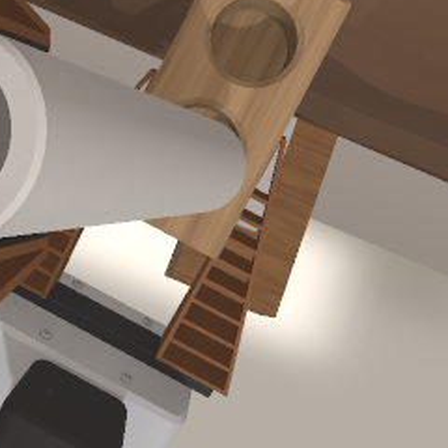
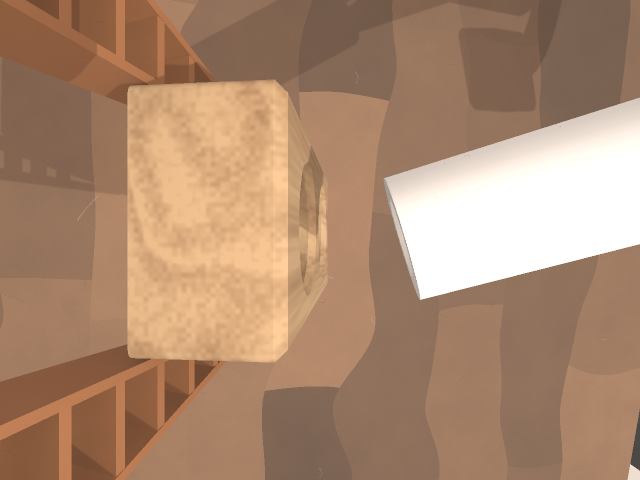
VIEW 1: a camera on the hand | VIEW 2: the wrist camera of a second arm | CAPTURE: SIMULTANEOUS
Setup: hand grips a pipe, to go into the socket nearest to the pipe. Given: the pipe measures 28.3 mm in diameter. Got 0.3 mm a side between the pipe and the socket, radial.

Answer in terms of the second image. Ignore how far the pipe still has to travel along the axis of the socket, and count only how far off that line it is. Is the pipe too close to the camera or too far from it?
Too close
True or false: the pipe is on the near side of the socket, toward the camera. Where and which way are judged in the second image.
True
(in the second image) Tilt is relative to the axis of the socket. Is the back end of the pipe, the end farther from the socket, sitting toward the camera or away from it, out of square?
Toward the camera
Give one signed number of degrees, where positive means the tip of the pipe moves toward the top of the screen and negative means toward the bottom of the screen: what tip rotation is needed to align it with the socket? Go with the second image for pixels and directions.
16
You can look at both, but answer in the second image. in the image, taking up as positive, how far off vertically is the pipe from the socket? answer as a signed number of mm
-3 mm
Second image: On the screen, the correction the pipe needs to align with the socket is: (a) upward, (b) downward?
(a) upward
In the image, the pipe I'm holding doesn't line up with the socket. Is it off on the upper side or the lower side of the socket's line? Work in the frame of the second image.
lower
